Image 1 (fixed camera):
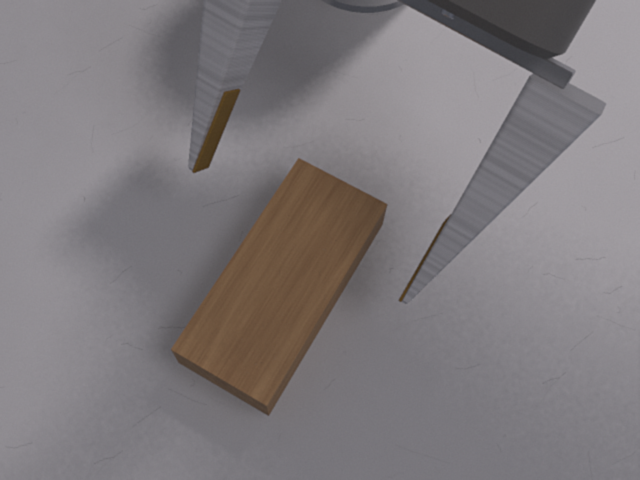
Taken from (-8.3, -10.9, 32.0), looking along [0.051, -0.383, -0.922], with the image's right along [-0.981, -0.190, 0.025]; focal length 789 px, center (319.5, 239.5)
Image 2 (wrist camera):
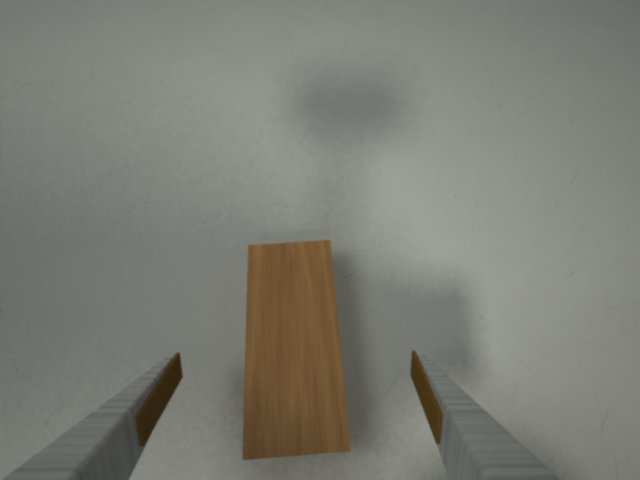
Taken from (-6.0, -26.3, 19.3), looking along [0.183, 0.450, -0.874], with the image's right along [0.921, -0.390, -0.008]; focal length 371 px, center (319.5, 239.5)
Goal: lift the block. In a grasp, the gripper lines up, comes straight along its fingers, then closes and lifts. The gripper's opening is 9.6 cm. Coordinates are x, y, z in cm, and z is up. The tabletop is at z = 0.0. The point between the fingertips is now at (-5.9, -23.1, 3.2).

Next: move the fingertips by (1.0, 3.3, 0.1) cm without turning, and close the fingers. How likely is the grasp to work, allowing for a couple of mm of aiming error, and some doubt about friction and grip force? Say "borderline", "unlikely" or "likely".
unlikely
